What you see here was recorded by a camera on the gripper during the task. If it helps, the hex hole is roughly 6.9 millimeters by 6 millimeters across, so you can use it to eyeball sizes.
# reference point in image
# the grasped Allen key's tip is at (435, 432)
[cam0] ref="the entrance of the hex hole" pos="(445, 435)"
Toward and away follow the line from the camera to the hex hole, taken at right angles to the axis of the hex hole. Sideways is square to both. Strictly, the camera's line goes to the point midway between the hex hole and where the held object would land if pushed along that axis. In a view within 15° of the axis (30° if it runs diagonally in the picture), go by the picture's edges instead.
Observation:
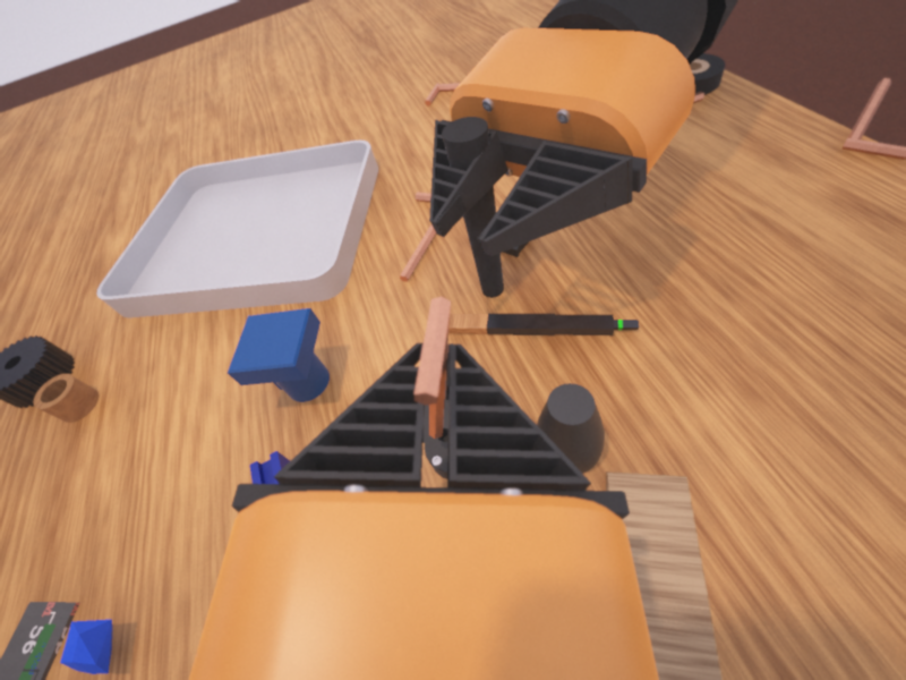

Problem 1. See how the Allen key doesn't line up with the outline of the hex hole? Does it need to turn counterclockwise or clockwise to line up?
counterclockwise
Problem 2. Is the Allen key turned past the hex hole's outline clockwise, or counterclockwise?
clockwise
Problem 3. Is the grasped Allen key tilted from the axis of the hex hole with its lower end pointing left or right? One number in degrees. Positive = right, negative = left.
-12.2
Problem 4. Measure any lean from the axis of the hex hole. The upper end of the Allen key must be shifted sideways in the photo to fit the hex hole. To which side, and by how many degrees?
Left, 12.2°
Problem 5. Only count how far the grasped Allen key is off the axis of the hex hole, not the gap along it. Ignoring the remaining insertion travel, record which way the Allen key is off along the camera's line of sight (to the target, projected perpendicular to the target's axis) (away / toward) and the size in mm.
Toward, 3 mm
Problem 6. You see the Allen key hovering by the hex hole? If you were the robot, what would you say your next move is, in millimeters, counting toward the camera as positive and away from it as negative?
-3 mm
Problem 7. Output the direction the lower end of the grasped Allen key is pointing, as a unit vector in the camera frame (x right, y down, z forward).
[-0.04, 0.59, 0.80]
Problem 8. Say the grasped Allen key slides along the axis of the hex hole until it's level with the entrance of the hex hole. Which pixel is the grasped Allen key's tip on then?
(442, 444)
